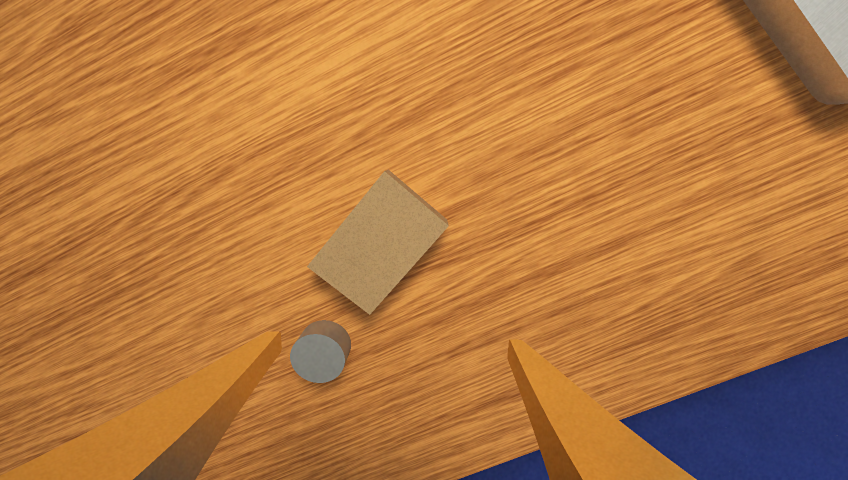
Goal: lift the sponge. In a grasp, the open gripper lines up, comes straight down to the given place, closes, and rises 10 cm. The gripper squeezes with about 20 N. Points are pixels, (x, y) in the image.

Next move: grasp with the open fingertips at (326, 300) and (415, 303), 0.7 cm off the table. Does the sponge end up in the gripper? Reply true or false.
false
